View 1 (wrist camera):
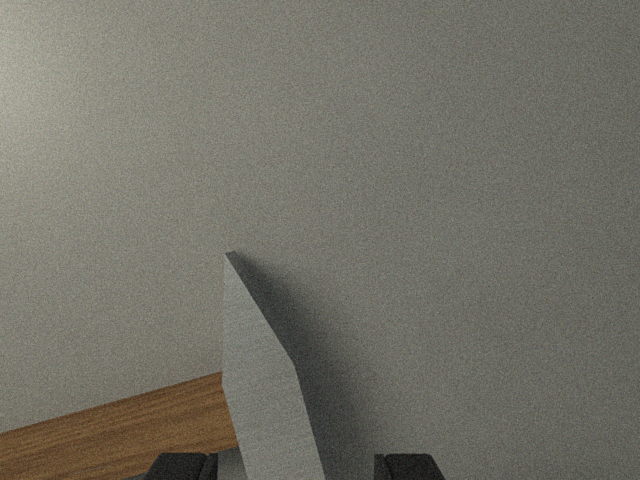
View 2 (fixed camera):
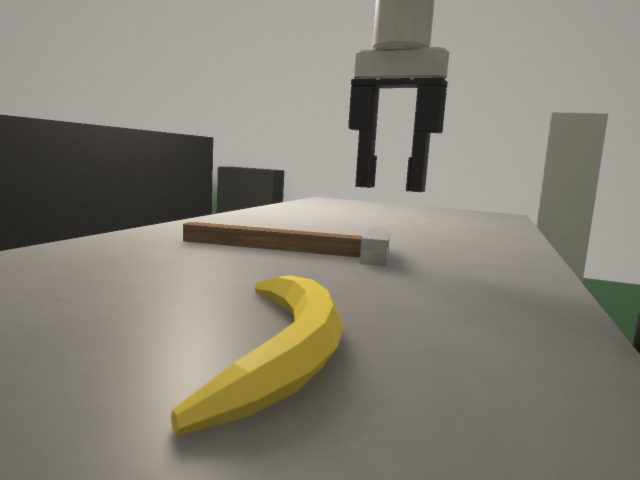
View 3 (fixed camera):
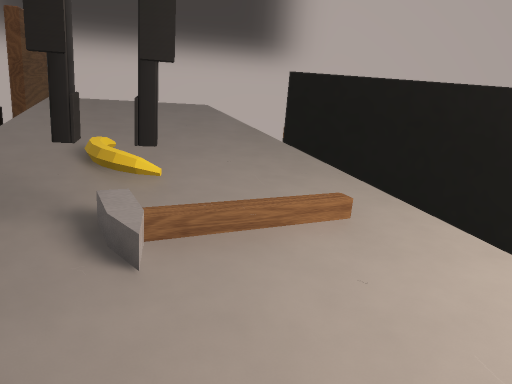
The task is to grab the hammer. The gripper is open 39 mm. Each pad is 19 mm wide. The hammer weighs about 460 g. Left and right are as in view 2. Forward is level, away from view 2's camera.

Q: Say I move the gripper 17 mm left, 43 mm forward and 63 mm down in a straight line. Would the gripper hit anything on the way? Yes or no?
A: Yes
